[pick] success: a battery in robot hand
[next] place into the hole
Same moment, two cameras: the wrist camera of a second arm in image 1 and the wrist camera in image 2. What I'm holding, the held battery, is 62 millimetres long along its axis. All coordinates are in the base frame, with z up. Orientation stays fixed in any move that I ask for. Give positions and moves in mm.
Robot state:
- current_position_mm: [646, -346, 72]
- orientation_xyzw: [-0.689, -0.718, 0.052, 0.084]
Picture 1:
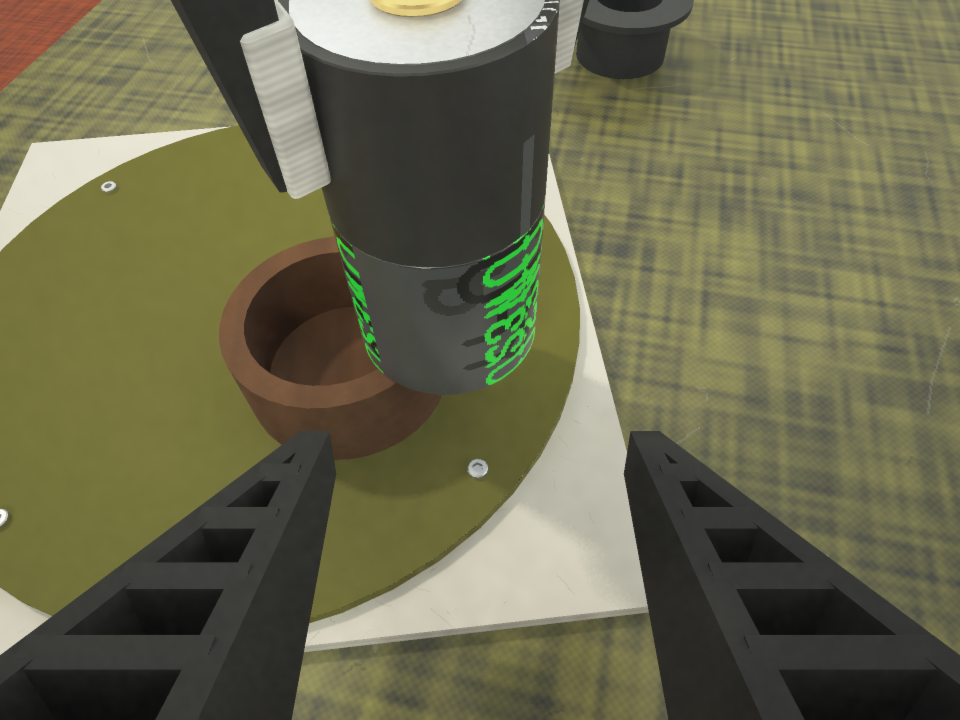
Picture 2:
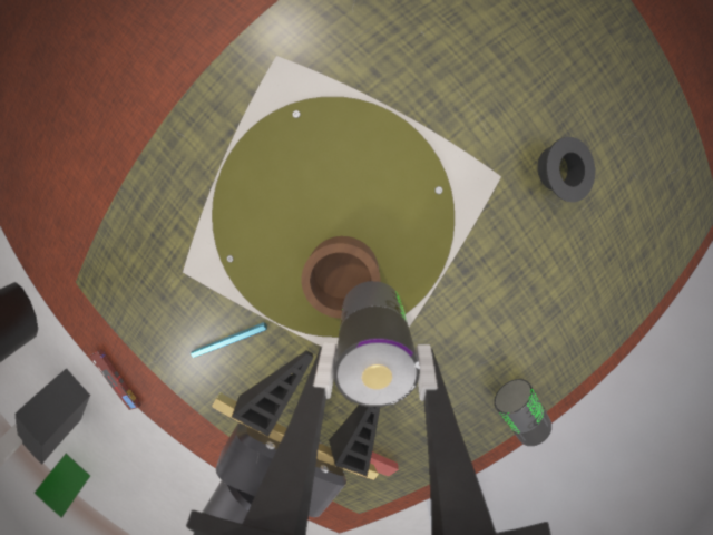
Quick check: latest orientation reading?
[-0.689, -0.718, 0.052, 0.084]

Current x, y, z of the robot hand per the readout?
[646, -346, 72]
